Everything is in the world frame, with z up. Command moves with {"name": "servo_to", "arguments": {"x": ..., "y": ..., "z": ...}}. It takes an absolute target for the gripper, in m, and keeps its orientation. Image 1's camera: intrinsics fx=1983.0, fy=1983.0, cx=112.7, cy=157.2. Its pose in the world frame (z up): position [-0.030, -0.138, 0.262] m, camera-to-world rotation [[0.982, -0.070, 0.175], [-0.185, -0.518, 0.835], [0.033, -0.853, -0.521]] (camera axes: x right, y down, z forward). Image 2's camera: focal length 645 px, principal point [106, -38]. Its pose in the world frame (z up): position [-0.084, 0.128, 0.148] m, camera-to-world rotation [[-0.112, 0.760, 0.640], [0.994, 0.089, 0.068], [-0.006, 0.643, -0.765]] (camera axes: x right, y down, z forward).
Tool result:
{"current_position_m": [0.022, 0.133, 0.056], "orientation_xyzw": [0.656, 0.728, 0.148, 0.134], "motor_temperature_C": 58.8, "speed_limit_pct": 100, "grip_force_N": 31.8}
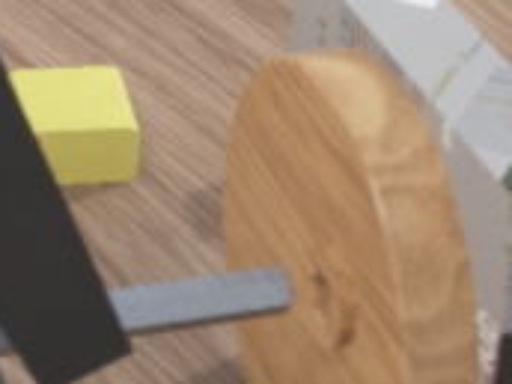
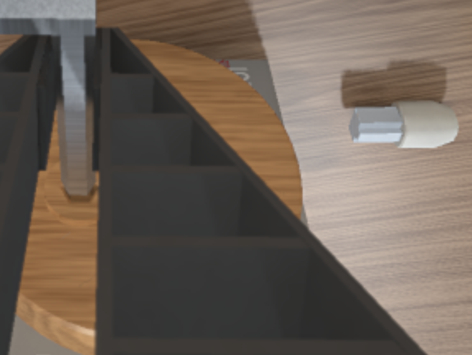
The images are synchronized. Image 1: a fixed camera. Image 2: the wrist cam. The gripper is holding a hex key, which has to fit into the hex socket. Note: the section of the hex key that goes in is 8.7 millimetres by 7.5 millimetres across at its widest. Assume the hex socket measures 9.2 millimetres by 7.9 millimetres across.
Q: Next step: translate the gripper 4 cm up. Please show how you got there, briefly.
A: Now at [0.022, 0.133, 0.056]
Move by [0.000, 0.000, 0.040]
x: 0.022 + 0.000 = 0.022
y: 0.133 + 0.000 = 0.133
z: 0.056 + 0.040 = 0.096
=> {"name": "servo_to", "arguments": {"x": 0.022, "y": 0.133, "z": 0.096}}
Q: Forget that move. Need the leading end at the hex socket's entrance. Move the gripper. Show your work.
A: Now at [0.022, 0.133, 0.056]
Move by [0.007, 0.001, -0.003]
x: 0.022 + 0.007 = 0.029
y: 0.133 + 0.001 = 0.134
z: 0.056 - 0.003 = 0.053
=> {"name": "servo_to", "arguments": {"x": 0.029, "y": 0.134, "z": 0.053}}
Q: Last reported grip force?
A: 31.8 N
